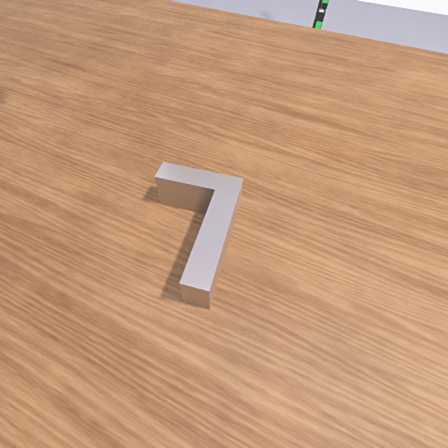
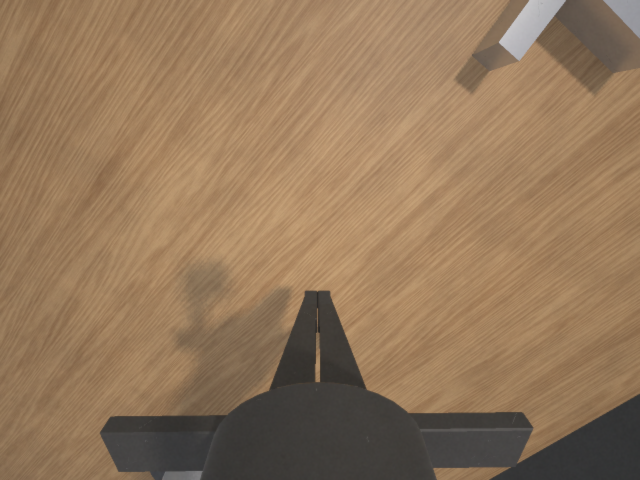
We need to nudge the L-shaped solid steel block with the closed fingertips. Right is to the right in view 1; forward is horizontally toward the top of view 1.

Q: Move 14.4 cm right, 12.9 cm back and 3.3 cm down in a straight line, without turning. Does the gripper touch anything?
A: No.
